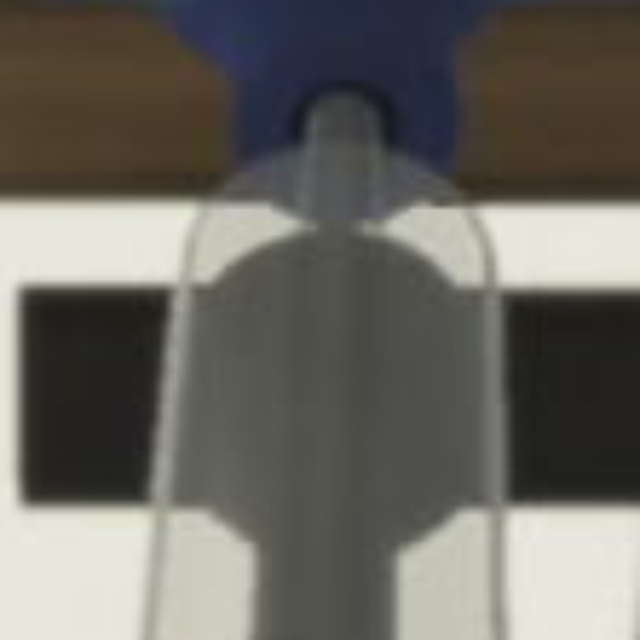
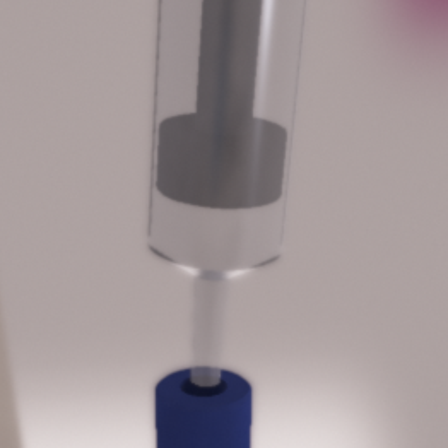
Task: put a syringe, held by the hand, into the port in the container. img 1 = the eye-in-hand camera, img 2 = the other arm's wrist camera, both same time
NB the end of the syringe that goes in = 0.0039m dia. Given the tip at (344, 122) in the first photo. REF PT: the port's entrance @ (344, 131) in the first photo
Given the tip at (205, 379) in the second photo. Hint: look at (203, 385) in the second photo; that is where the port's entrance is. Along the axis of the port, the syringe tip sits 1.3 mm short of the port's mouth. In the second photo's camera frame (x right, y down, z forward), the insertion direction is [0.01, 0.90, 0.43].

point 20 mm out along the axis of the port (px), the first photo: (365, 358)
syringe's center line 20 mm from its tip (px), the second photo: (218, 196)
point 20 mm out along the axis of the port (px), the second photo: (204, 205)
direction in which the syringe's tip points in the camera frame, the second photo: [-0.05, 0.90, 0.43]
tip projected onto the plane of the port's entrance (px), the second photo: (205, 390)
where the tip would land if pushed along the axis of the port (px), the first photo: (343, 109)
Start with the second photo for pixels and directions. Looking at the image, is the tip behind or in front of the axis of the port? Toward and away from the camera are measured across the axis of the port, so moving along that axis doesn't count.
in front
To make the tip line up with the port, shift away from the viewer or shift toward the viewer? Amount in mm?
1.1 mm away
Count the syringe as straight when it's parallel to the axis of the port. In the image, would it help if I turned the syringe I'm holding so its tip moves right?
Yes
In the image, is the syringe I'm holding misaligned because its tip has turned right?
No
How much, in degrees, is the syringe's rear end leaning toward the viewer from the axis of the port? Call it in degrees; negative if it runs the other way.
0
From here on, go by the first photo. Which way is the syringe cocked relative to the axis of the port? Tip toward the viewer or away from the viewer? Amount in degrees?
1 deg away
